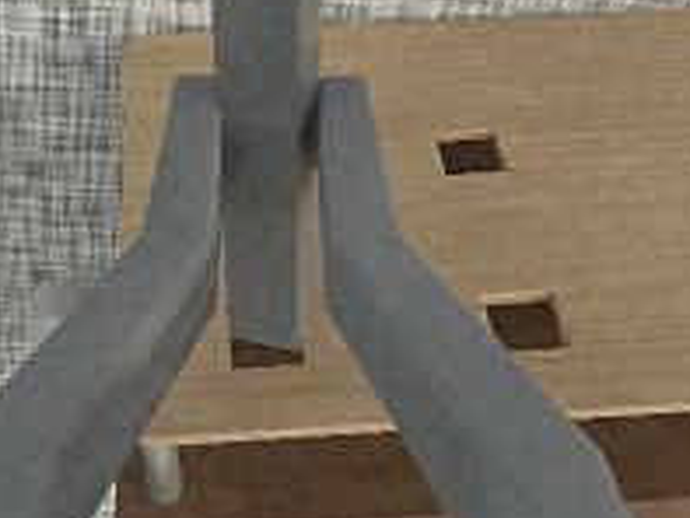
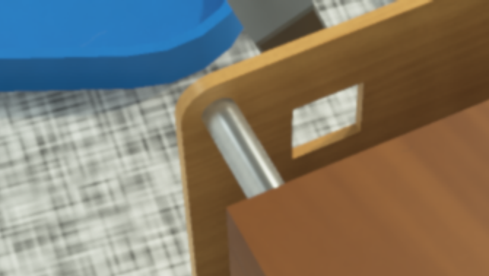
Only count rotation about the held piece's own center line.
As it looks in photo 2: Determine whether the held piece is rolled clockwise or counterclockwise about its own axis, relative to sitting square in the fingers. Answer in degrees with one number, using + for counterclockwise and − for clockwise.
16
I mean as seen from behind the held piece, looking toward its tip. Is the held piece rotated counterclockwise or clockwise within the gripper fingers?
clockwise
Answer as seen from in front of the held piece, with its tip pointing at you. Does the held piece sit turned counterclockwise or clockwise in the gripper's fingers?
counterclockwise
